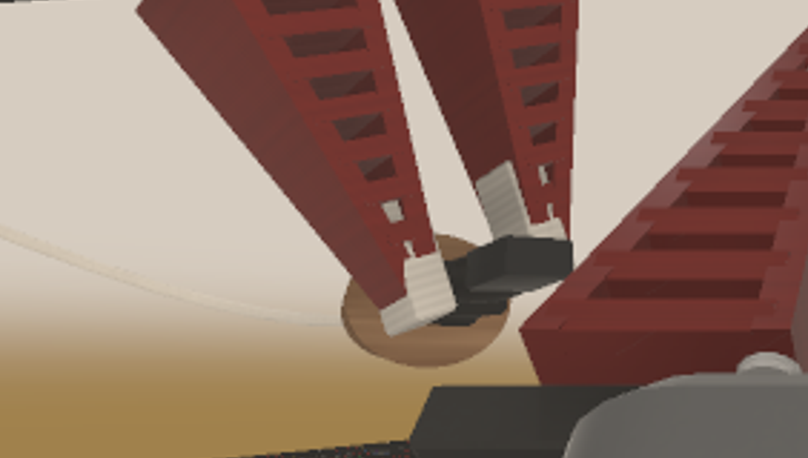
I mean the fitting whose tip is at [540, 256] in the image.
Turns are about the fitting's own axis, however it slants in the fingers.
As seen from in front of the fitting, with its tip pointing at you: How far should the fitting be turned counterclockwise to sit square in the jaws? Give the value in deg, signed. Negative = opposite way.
19
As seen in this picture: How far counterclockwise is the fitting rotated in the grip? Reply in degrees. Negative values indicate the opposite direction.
-19
